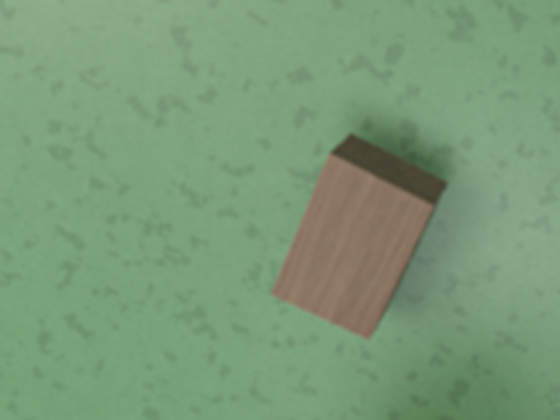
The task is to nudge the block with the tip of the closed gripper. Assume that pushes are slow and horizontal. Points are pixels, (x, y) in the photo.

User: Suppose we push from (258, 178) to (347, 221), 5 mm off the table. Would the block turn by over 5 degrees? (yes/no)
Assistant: no
